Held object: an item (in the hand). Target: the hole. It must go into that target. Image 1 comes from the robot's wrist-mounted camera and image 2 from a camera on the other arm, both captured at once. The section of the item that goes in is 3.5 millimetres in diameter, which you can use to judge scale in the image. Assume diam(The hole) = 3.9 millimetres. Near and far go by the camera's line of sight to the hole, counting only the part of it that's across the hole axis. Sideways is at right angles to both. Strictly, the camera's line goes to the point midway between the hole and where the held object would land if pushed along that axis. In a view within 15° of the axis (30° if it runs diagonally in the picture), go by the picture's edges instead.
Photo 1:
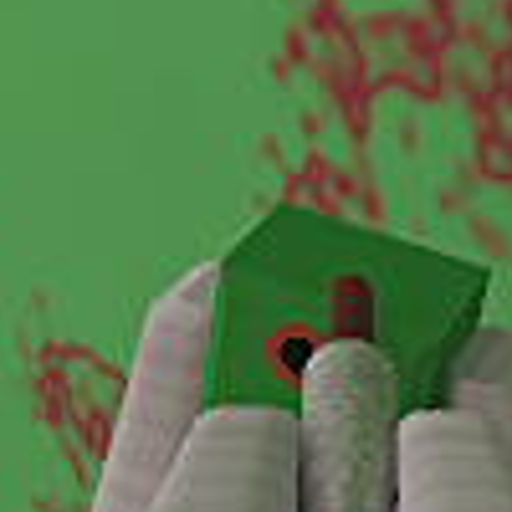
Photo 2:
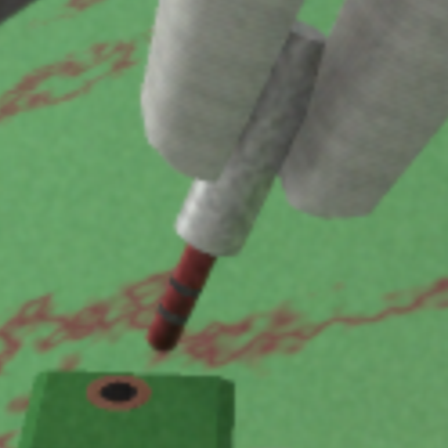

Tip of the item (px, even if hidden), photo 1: [352, 288]
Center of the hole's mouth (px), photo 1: [300, 356]
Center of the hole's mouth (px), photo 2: [118, 392]
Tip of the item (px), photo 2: [158, 345]
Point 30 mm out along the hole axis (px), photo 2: [116, 111]
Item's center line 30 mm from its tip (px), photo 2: [272, 96]
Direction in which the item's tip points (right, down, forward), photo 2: [-0.35, 0.78, 0.53]
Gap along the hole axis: 1 mm
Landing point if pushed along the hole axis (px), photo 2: [158, 350]
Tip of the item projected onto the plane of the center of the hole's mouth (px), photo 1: [354, 285]
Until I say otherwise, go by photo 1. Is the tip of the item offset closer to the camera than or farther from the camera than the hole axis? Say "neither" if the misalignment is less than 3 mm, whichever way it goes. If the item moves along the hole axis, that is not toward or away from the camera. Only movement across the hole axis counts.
Closer
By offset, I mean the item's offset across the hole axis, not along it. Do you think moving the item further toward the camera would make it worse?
Yes
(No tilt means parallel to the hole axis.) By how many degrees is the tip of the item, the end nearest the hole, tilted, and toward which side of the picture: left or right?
19° to the left
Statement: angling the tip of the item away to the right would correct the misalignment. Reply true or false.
true
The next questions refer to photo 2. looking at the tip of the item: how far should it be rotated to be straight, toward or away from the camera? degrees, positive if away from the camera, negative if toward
-2°
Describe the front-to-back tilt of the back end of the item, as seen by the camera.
Leaning toward the camera
